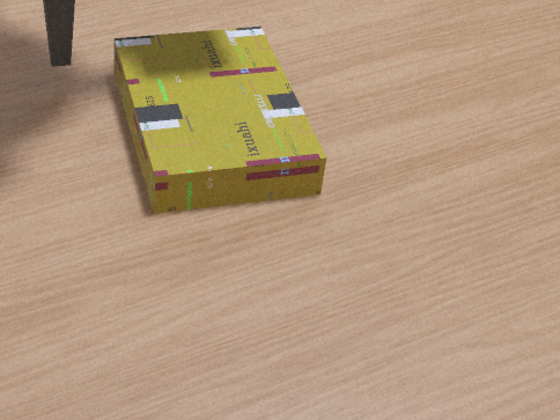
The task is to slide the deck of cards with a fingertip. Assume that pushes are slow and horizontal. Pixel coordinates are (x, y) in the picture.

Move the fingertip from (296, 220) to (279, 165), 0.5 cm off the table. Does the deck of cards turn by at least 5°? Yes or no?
Yes

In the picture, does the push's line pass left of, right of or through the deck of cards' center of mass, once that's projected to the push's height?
Right of it

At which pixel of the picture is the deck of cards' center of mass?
(211, 112)

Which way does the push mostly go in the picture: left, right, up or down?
up
